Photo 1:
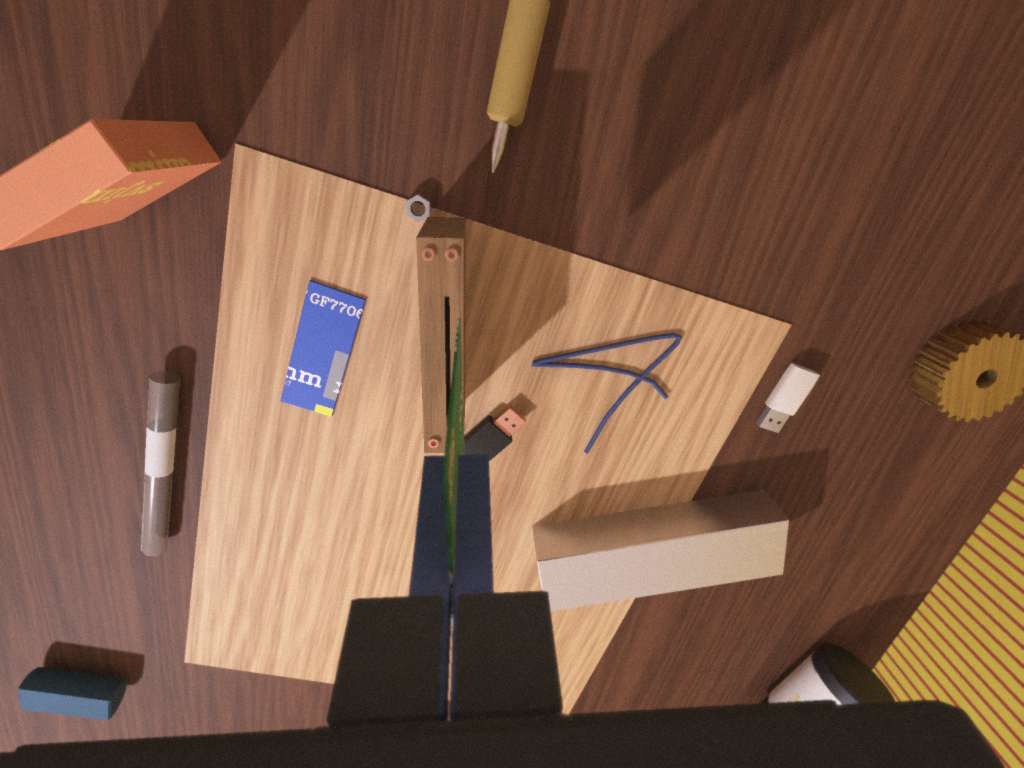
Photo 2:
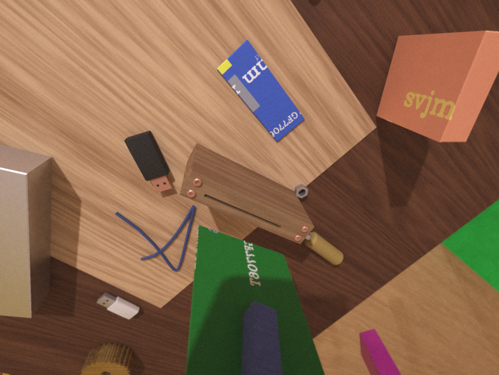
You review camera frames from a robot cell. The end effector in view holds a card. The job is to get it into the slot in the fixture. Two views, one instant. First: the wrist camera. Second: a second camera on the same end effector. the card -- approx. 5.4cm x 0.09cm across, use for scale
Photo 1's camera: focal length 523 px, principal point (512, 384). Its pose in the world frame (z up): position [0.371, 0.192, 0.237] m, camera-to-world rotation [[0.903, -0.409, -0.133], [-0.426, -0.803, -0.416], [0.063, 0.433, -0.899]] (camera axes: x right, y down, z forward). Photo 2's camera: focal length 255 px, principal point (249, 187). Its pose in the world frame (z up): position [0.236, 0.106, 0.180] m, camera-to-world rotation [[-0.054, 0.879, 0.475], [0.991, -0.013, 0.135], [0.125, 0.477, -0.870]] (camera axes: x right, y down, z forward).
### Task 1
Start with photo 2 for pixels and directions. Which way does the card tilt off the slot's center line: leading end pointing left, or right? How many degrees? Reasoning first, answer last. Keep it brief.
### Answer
Leading end at (243, 240)
30 mm back along its center line: (250, 284)
If it were straight, that would be at (250, 284)
The difference has a component of 0.0 px right
At about 2.2 px/mm, that's 0.0 / 2.2 = 0.0 mm
Its tail end leans asin(0.0 / 30) = 0° that way
=> 0°

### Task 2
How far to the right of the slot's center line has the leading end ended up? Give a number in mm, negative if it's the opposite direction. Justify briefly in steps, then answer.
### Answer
Leading end at (243, 240), slot at (244, 212)
Gap along the axis ≈ 21.0 mm
Pushed straight in, it lands at (240, 219)
Its miss has a component of 5.9 px left
Scale that way ≈ 1.6 px/mm
Offset = 5.9 / 1.6 = 3.7 mm
=> -3.7

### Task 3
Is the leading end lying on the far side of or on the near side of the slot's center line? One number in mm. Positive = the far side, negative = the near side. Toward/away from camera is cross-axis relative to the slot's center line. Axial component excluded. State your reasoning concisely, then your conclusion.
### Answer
Photo 2: leading end at (243, 240), slot at (244, 212)
Photo 1: leading end at (461, 389), slot at (447, 365)
Let g be the gap along the axis, d the offset away from photo 2's camera, and s the offset to the right in photo 2
s ≈ -3.7 mm
In photo 2 it looks 15.5 mm out along the axis: 0.57 g + 0.82 d + 0.02 s = 15.5
In photo 1 it looks 8.0 mm out along the axis: 0.4 g - 0.65 d - 0.65 s = 8.0
Solving: g = 21.1 mm, d = 4.4 mm
=> 4.4

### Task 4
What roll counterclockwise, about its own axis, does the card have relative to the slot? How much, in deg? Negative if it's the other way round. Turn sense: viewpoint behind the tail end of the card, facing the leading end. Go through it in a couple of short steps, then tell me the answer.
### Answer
Across its leading end, its midline runs from (200, 226) to (281, 254)
Matched to the slot, that would run from (201, 225) to (280, 255)
So it's rolled about 2° counterclockwise
=> 2

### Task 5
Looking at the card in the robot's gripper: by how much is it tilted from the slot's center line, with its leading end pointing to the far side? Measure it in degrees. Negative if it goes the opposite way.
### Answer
0
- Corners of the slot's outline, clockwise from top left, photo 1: (444, 297), (449, 297), (451, 425), (446, 425)
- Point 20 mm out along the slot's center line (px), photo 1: (445, 388)
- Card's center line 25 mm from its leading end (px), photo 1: (459, 425)
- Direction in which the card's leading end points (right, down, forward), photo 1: [-0.06, -0.43, 0.90]
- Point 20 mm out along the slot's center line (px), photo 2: (248, 232)
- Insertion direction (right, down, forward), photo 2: [-0.12, -0.48, 0.87]
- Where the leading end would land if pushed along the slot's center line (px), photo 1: (462, 366)
